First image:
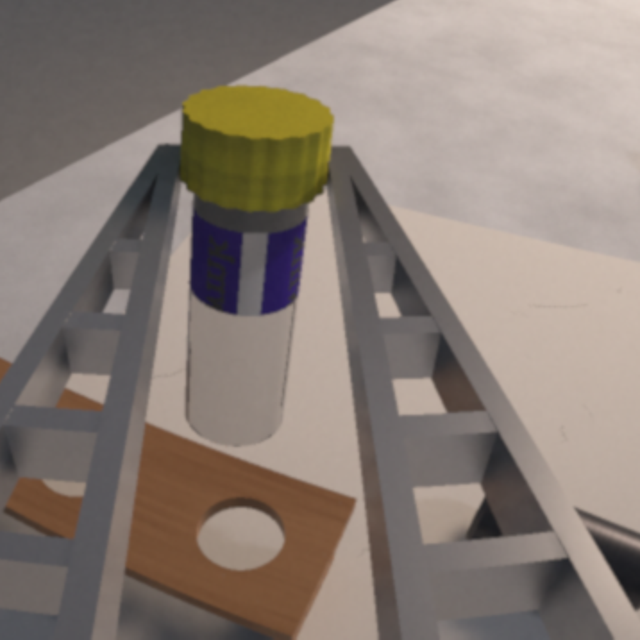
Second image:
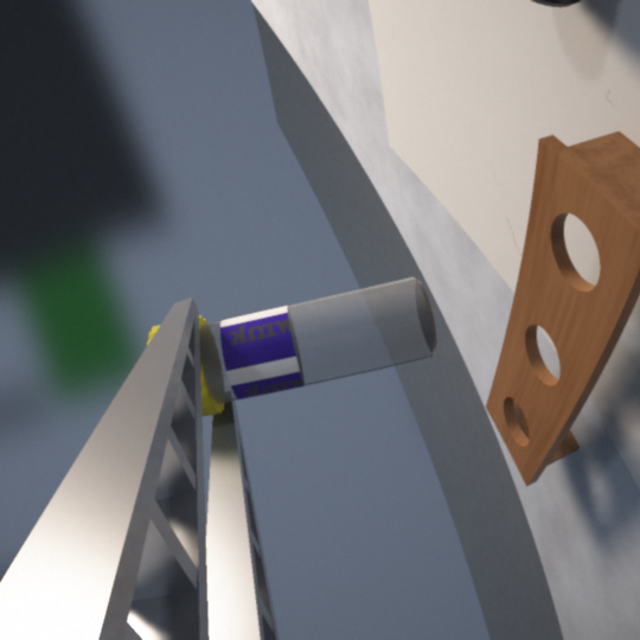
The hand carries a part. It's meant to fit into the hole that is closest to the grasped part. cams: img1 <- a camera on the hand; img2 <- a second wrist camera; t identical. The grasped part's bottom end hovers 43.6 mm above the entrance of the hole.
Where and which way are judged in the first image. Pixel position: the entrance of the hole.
[240, 532]
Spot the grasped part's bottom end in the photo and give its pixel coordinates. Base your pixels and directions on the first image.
[233, 416]
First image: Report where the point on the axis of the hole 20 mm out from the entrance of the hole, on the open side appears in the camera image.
[240, 485]
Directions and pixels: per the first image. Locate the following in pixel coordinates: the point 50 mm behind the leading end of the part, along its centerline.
[252, 176]
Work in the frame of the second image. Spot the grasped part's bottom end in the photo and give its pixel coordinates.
[425, 316]
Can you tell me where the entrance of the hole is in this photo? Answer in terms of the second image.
[574, 252]
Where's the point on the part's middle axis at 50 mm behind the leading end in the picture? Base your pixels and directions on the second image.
[210, 364]
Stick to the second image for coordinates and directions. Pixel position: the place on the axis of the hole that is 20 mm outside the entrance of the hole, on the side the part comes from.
[511, 278]
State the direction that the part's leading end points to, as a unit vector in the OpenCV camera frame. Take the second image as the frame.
[0.95, -0.22, -0.21]
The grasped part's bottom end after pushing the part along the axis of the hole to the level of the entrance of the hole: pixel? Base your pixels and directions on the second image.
[573, 257]
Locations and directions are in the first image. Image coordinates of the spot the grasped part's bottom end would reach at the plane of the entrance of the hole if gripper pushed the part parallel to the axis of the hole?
[234, 531]
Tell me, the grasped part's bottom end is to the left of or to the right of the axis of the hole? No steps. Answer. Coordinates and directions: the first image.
left
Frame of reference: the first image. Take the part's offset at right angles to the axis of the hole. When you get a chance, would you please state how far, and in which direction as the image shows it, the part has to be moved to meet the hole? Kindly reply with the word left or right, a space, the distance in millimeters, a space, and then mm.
right 1 mm
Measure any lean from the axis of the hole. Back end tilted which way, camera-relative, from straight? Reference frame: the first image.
Away from the camera.
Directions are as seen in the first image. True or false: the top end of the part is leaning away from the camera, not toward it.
True
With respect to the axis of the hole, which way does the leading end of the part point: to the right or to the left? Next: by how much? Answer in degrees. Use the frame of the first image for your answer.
left, 4°
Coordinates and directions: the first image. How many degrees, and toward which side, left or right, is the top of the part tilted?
4 degrees, right
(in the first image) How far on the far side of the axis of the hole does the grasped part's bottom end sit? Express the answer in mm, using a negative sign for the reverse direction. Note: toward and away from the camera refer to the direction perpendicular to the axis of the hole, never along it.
0
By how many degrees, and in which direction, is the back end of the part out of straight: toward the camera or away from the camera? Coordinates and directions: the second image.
5°, away from the camera
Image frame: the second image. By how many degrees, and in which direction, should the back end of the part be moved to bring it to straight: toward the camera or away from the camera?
5°, toward the camera
